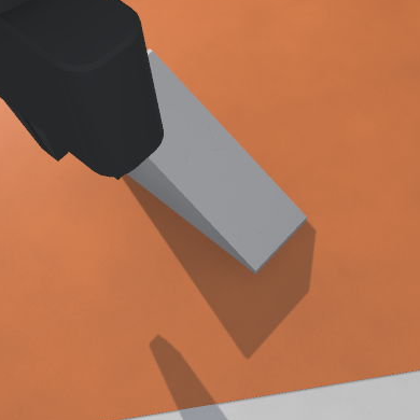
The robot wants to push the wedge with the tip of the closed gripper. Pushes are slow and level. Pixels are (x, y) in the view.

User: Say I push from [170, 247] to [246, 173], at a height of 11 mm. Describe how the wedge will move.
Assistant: It slides, and turns counterclockwise by about 40° (seen from above).
